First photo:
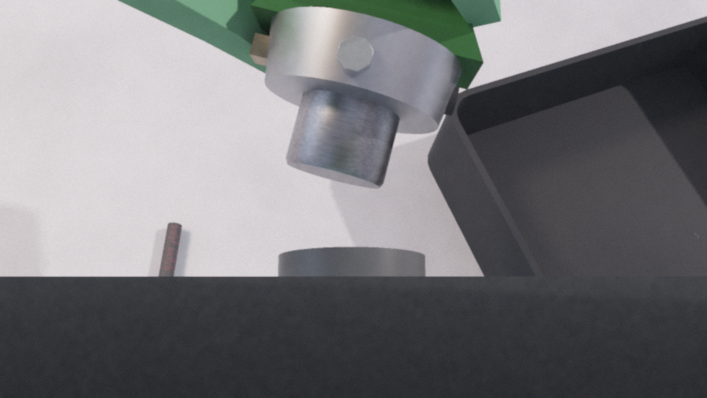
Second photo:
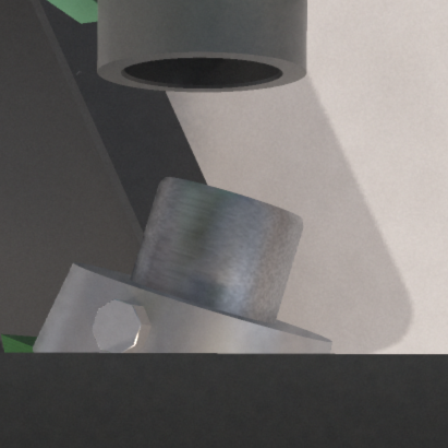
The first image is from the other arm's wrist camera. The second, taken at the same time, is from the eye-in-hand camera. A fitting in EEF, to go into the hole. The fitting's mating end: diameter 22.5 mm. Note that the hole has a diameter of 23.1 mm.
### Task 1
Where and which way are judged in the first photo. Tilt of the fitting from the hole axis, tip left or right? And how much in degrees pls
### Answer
left, 14.2°
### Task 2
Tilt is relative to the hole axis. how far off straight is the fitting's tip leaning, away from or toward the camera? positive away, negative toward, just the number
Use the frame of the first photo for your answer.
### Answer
+8.4°
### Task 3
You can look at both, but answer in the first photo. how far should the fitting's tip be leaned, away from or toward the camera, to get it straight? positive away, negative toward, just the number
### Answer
-8.4°
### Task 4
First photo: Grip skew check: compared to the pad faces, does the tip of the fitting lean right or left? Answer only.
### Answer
left
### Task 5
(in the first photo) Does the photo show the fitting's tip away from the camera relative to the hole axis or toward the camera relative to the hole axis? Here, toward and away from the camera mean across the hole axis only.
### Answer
away
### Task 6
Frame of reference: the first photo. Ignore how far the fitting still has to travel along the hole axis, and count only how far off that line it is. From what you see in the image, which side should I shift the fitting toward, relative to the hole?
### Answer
The right
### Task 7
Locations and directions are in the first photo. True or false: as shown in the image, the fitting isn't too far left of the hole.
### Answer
False
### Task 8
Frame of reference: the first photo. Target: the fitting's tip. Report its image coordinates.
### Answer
(333, 175)
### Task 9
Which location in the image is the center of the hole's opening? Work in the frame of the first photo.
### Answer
(351, 257)
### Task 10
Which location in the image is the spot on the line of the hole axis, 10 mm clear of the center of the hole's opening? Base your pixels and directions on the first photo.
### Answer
(351, 210)
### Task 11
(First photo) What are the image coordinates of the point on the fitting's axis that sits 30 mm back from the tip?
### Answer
(366, 47)
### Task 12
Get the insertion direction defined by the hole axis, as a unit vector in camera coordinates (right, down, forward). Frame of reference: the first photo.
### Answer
[0.00, 0.98, -0.22]
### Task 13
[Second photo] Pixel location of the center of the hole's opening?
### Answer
(201, 74)
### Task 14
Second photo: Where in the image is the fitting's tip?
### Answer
(233, 198)
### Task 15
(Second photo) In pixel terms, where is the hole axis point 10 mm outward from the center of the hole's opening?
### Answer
(201, 141)
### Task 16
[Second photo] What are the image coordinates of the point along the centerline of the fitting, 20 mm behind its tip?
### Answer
(194, 327)
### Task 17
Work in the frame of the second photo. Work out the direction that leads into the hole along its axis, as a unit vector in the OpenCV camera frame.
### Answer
[0.01, -1.00, 0.01]
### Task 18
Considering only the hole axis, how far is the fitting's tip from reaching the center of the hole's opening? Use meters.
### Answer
0.018 m
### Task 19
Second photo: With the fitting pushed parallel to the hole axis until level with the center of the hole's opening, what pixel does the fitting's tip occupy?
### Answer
(233, 75)
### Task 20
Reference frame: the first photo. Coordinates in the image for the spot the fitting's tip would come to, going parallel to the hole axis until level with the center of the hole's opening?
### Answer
(332, 258)
